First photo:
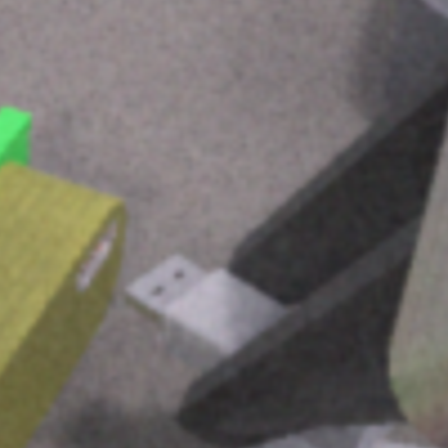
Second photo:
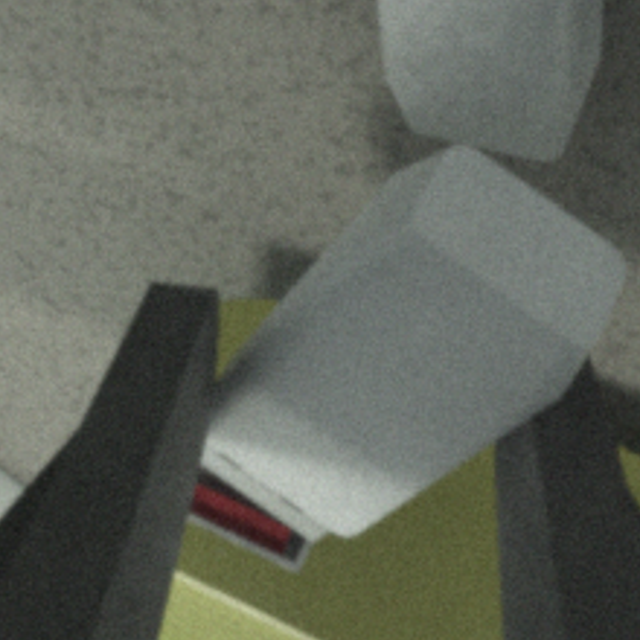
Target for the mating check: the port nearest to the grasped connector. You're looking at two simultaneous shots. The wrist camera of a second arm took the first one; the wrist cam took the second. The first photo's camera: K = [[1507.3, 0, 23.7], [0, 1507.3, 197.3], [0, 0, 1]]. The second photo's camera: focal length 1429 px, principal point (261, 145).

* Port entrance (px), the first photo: (96, 259)
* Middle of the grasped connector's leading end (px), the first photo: (147, 280)
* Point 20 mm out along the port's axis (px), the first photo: (203, 297)
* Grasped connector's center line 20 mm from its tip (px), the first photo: (241, 339)
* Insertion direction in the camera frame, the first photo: [-0.90, -0.31, 0.30]
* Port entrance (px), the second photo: (234, 505)
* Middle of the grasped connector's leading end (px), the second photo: (257, 475)
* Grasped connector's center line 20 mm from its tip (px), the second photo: (347, 395)
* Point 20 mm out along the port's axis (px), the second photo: (251, 398)
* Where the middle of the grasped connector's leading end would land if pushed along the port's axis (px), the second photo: (248, 525)
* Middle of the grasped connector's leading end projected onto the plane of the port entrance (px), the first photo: (92, 261)
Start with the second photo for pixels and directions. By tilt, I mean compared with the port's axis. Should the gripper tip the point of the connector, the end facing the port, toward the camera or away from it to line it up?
Toward the camera
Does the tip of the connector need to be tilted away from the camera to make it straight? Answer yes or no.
no
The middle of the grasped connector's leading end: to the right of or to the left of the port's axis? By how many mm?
Right, 1.6 mm
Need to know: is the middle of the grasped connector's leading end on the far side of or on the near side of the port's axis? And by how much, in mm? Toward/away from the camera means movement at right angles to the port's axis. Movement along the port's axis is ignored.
Near side, 1.8 mm
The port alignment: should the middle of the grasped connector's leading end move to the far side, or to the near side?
Far side
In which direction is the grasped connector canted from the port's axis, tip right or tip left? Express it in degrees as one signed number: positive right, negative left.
-16
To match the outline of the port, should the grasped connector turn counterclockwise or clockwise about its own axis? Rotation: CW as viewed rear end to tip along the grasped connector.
Counterclockwise
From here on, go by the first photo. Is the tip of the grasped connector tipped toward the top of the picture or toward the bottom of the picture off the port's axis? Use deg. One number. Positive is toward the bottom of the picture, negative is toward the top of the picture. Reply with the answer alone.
-11
